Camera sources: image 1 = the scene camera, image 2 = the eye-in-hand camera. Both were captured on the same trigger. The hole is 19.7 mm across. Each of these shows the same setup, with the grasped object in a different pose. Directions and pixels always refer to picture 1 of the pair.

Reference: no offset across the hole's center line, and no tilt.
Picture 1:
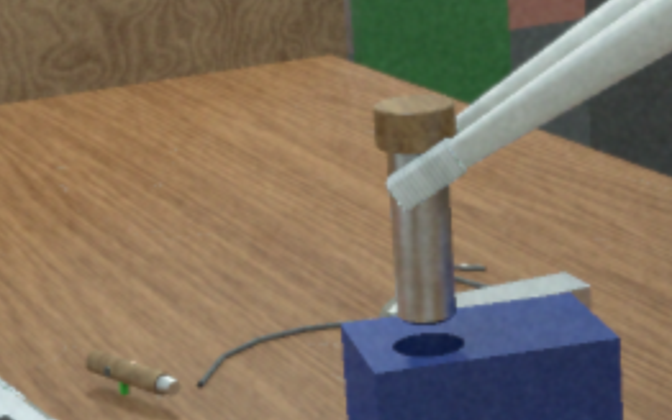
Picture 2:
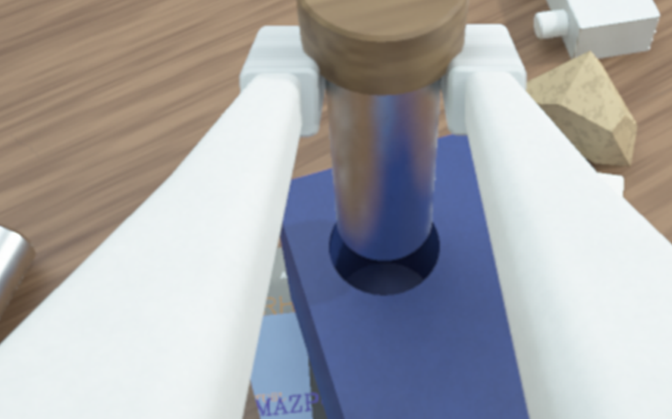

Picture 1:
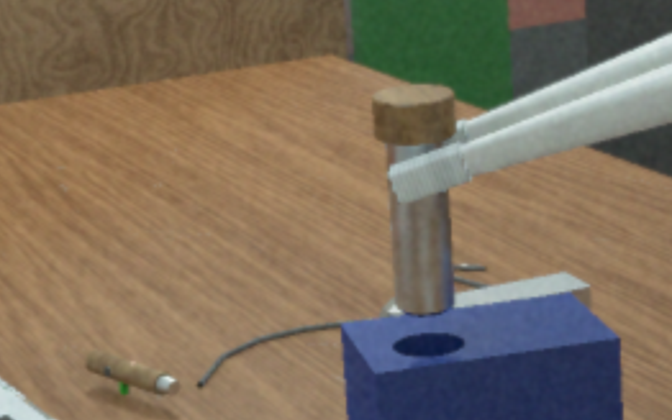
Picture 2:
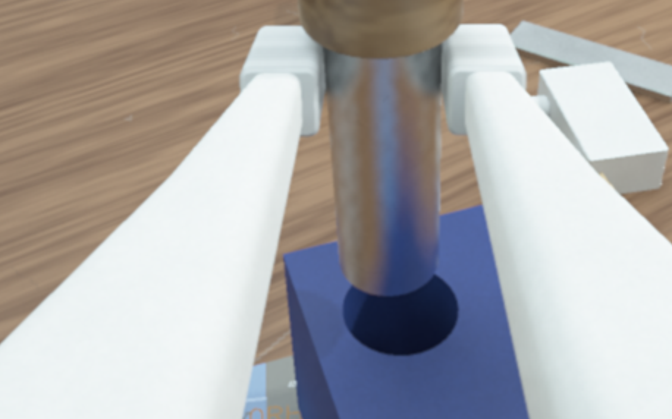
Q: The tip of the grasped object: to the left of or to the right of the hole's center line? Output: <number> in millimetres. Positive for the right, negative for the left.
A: -0.2
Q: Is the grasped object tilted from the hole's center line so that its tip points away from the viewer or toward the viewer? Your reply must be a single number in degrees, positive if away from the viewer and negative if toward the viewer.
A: 1.1
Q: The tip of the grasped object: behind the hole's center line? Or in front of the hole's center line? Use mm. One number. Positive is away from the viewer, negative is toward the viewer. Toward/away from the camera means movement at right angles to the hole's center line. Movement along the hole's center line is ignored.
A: -1.9
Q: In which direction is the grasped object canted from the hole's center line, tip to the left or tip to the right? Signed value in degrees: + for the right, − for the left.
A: -0.1
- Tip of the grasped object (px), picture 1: [425, 308]
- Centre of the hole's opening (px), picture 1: [428, 344]

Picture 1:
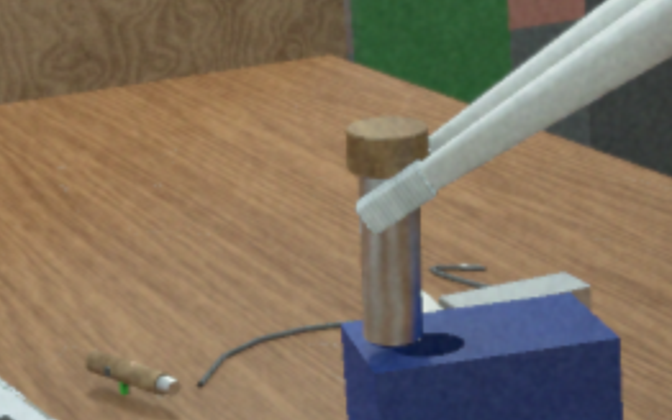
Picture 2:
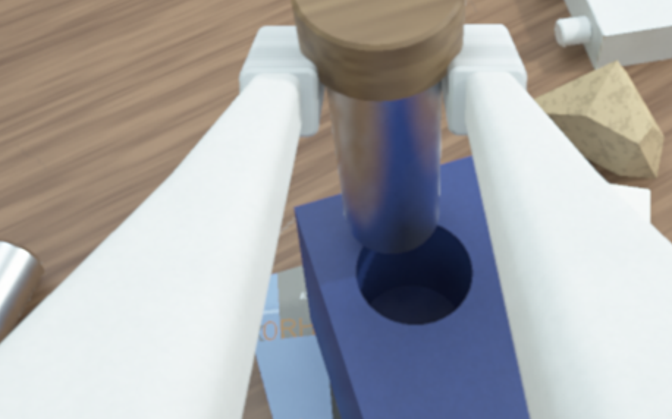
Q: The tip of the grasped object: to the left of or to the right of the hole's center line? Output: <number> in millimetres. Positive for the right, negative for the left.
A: -9.3
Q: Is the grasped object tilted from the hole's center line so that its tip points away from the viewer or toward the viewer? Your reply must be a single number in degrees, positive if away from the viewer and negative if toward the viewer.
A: 2.1
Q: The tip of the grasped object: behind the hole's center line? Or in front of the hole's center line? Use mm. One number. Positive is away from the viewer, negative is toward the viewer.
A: -2.7
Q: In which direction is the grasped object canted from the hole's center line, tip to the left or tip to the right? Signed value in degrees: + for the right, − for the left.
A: -1.9
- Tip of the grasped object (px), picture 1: [393, 339]
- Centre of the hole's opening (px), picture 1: [428, 344]

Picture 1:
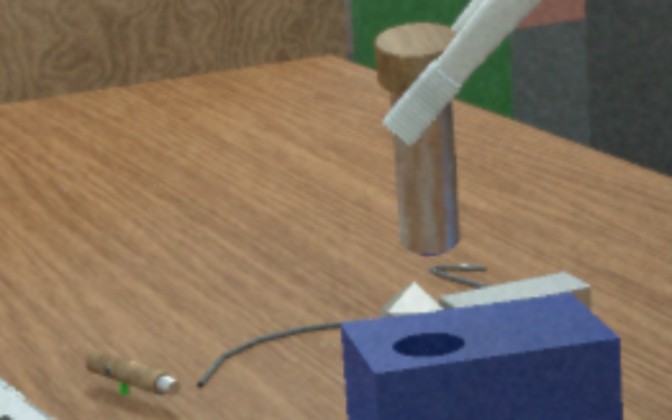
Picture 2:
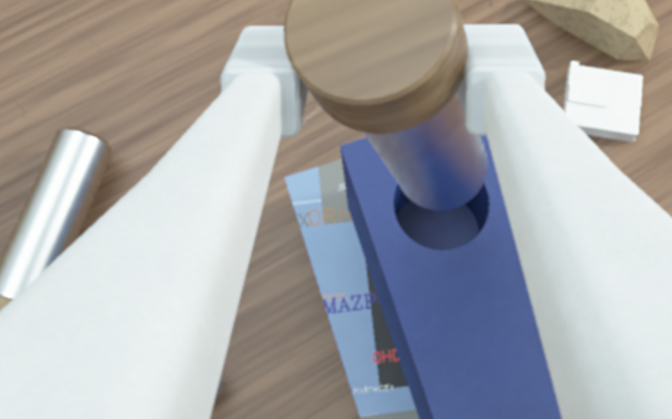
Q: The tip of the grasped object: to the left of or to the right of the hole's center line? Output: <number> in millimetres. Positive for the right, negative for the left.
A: 2.1
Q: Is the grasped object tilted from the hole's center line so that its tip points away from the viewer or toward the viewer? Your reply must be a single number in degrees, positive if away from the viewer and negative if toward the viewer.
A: 11.9
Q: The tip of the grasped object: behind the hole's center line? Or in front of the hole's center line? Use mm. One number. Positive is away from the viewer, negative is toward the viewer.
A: -1.5
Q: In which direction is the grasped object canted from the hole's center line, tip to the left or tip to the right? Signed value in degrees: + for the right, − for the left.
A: 0.3
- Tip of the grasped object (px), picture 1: [430, 244]
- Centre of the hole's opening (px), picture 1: [428, 344]

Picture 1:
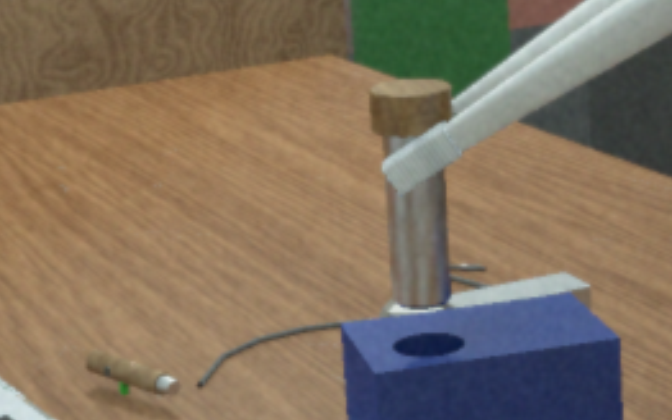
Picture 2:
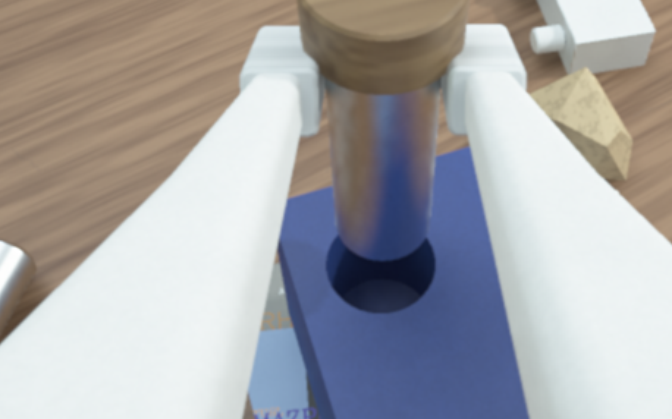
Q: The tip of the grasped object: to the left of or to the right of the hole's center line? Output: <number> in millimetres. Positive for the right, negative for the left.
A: -1.1
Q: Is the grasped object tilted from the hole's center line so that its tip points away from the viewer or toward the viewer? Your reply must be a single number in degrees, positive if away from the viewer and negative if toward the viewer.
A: -0.3
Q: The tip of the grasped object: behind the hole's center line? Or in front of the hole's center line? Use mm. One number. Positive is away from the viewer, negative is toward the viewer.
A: 0.5
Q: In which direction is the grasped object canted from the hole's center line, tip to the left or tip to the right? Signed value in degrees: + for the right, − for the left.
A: -0.2
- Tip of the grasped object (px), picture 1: [422, 302]
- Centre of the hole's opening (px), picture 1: [428, 344]

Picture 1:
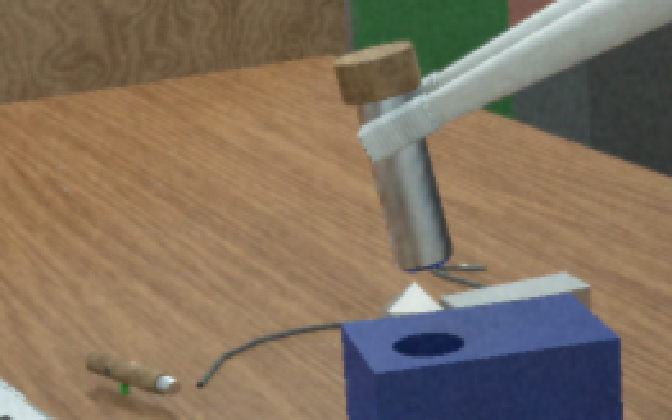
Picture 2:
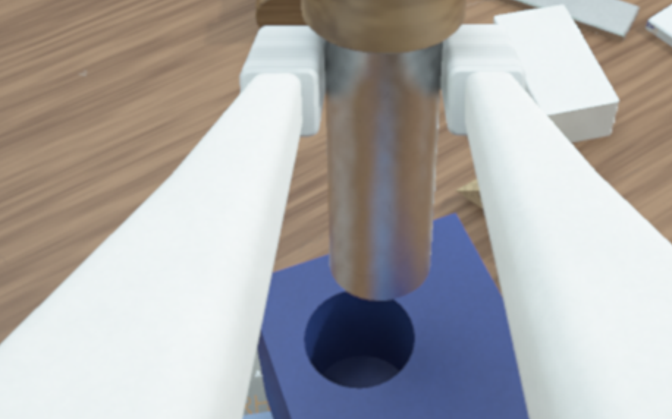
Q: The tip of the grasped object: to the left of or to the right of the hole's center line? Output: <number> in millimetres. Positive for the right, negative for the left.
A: 0.7
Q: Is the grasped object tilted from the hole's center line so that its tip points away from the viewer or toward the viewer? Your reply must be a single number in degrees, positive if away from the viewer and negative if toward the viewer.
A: -2.2
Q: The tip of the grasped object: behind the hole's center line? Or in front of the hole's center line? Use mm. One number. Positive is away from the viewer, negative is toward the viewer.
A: 3.6
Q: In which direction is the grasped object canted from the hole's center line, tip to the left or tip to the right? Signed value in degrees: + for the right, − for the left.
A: 10.5
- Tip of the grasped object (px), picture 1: [426, 263]
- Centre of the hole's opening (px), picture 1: [428, 344]
